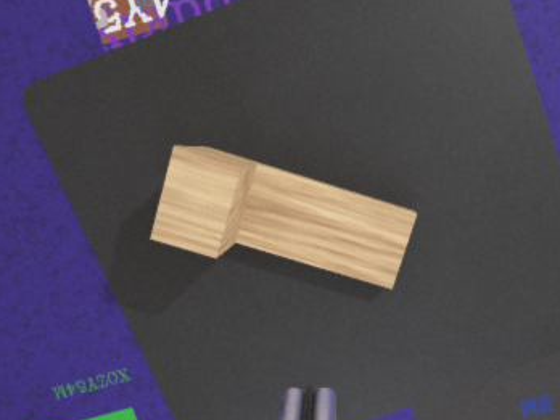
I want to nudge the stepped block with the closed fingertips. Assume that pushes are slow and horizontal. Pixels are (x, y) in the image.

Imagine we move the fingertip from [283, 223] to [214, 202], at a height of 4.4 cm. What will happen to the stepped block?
It slides along with almost no turn.
